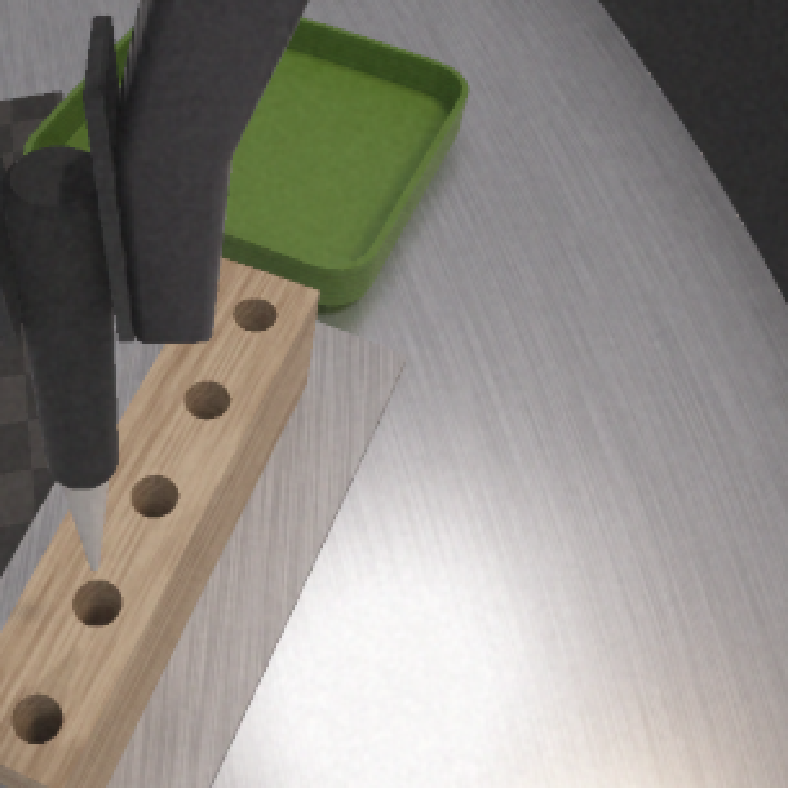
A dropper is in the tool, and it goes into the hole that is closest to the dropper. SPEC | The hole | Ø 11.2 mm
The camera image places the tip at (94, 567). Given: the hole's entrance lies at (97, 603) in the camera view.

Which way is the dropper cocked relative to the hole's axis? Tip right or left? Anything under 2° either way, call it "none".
left

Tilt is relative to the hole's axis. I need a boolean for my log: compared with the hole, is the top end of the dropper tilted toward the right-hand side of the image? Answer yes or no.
yes

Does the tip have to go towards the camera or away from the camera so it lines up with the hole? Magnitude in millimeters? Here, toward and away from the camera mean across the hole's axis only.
away, 4 mm

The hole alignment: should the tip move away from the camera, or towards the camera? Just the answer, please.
away
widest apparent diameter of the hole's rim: 51 px
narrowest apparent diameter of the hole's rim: 46 px
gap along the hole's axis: 26 mm
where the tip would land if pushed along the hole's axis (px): (108, 615)
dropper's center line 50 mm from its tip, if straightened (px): (57, 433)
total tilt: 4°
